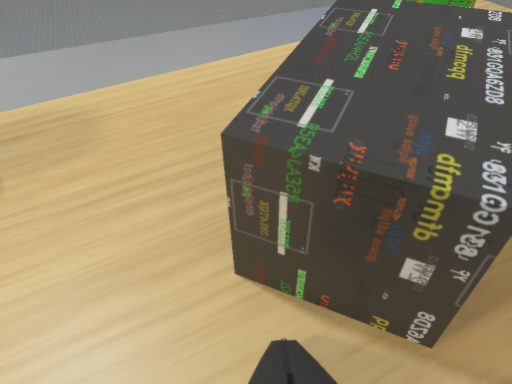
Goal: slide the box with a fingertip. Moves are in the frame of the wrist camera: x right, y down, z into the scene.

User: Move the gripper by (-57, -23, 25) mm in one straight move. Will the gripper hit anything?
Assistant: No

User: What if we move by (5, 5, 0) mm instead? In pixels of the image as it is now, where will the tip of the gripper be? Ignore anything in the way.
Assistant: (295, 359)

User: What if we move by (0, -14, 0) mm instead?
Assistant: (283, 314)
